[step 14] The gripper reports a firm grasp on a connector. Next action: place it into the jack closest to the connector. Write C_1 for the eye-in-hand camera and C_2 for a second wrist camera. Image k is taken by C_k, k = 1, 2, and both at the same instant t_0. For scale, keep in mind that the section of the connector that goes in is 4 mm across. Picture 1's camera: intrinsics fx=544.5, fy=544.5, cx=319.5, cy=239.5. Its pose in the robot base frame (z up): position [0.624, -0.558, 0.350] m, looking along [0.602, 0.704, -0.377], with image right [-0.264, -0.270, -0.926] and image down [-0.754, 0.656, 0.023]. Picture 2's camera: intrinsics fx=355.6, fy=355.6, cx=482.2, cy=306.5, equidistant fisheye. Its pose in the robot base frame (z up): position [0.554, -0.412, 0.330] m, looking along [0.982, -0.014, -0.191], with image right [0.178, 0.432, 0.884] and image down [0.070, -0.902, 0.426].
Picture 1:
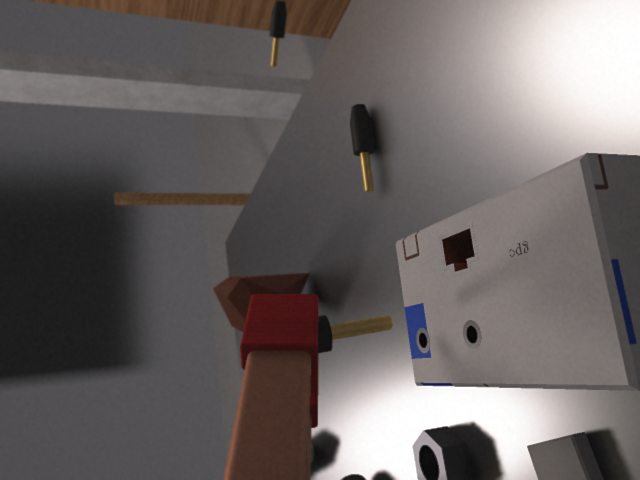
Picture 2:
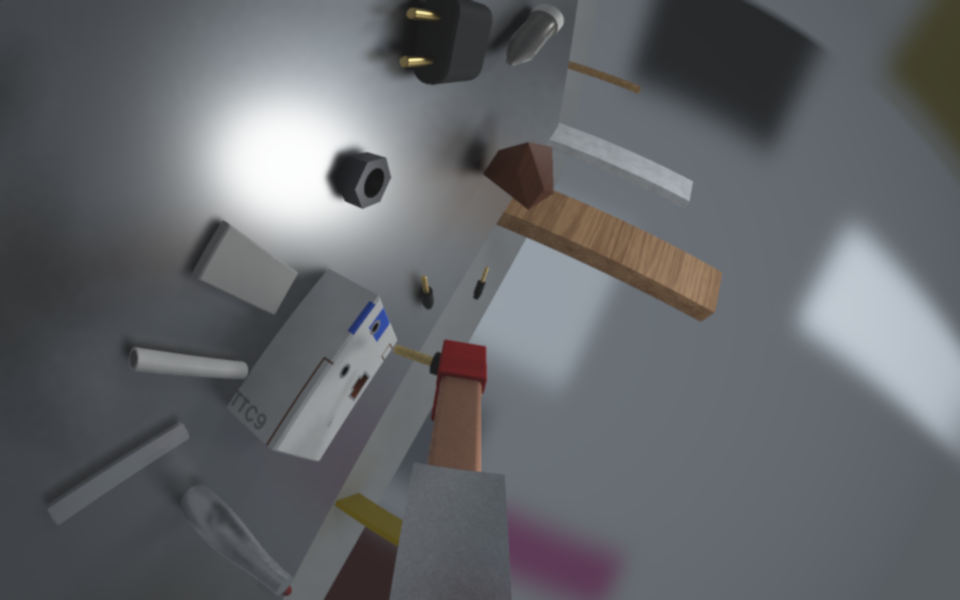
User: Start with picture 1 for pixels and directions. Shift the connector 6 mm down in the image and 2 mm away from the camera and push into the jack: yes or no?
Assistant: No. Swing the connector's back end 4° up in the image and 8° toward the camera, pivoting on its tip. Then make that move, and push it straight in.
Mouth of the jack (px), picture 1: (423, 340)
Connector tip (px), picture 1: (390, 322)
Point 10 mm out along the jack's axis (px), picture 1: (391, 343)
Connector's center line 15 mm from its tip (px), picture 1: (338, 331)
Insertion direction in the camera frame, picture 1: [0.93, -0.02, 0.38]
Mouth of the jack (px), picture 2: (375, 327)
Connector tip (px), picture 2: (395, 348)
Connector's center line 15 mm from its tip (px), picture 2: (427, 360)
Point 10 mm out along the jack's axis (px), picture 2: (394, 338)
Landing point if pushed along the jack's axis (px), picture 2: (375, 337)
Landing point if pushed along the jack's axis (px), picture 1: (424, 319)
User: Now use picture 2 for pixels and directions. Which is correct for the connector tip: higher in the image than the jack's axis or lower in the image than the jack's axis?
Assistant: Lower
